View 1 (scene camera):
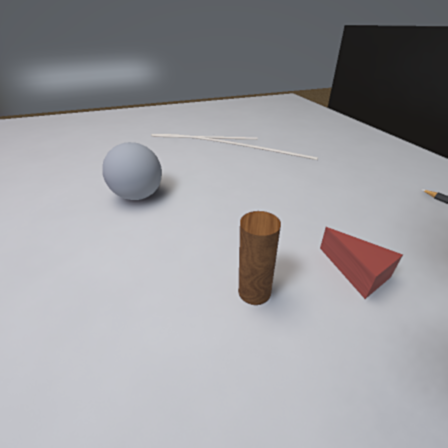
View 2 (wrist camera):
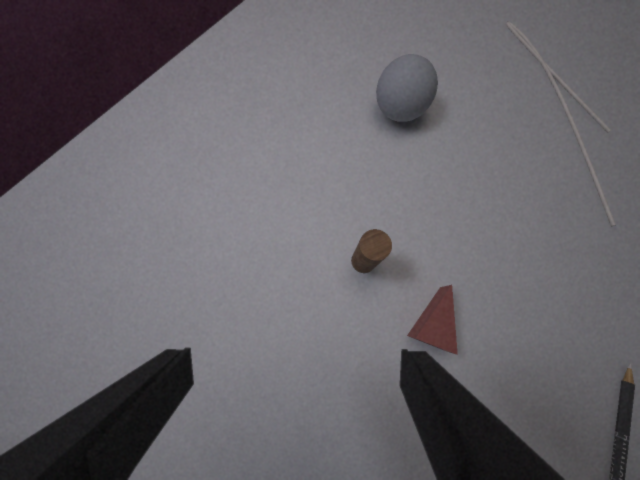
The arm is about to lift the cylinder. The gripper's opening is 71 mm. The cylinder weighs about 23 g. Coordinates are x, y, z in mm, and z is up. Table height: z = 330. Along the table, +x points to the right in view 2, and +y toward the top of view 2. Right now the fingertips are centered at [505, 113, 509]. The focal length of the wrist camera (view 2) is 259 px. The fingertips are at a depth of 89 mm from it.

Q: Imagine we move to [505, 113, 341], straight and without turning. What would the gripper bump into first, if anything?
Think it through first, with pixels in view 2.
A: Path of the gripper's tip: [295, 366] to [314, 331]
Height above the table: 179 mm to 11 mm
Nothing is in the way.
Answer: Nothing
